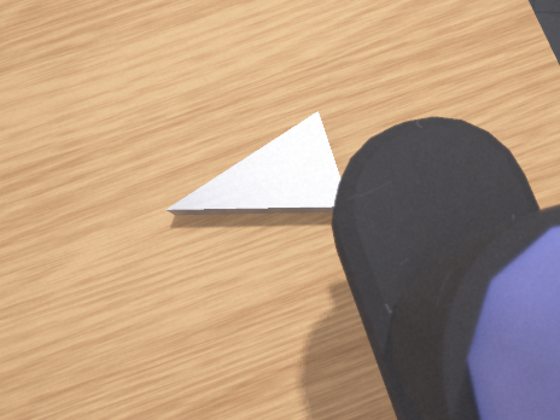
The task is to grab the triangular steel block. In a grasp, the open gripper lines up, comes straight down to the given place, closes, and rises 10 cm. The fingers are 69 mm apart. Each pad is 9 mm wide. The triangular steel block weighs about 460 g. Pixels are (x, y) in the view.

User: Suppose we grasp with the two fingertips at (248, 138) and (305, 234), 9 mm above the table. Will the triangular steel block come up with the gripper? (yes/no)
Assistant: yes
